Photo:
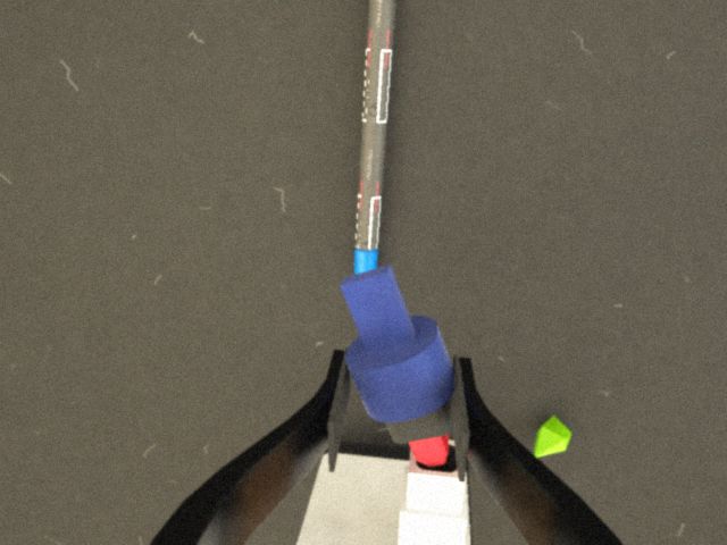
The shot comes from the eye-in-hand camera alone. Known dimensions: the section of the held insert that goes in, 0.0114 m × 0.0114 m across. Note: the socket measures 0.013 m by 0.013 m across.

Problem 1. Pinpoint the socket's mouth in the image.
[436, 456]

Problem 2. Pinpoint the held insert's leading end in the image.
[436, 458]

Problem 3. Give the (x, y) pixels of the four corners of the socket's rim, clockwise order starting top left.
[418, 442], [455, 445], [455, 472], [417, 468]

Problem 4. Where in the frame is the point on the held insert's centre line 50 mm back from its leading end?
[388, 334]

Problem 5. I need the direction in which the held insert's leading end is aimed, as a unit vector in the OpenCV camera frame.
[0.35, 0.89, 0.31]

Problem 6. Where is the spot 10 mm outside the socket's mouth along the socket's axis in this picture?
[438, 433]

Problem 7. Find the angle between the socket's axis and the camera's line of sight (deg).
48°

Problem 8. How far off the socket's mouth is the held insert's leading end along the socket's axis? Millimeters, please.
2.7 mm

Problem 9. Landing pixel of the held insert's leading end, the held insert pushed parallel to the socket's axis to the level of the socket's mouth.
[436, 465]

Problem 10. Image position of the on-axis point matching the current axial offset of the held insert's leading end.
[437, 450]

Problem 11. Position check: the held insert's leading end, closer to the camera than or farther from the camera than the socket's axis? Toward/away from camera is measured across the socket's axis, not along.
Closer

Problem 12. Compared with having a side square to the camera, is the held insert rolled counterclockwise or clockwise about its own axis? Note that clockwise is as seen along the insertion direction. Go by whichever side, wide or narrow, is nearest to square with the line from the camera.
Clockwise

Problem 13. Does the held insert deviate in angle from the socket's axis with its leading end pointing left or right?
Right

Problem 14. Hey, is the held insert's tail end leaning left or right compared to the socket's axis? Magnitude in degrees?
Left, 21°

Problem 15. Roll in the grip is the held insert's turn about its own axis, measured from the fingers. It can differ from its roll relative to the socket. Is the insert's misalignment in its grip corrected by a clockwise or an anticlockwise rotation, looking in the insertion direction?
Anticlockwise
